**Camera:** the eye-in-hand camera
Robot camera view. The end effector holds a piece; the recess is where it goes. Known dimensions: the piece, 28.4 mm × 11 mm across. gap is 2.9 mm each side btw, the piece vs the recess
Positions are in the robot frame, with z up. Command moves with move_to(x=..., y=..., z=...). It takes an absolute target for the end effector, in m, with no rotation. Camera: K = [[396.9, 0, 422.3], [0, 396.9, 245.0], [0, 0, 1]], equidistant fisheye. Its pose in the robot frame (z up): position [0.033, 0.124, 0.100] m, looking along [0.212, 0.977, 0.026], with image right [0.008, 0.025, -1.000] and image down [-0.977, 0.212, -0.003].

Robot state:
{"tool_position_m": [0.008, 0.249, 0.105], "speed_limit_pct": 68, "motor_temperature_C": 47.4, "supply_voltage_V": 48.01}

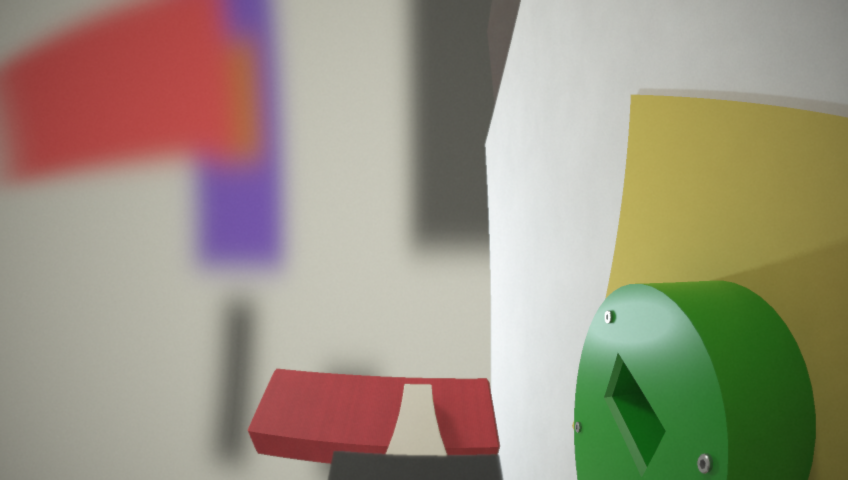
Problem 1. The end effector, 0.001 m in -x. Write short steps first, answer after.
Now at [0.008, 0.249, 0.105]
Move by [-0.001, 0.000, 0.000]
x: 0.008 - 0.001 = 0.007
y: 0.249 + 0.000 = 0.249
z: 0.105 + 0.000 = 0.105
Answer: move_to(x=0.007, y=0.249, z=0.105)
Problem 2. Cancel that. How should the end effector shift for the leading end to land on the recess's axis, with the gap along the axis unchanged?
move_to(x=0.008, y=0.244, z=0.105)
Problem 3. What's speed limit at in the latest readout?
68%
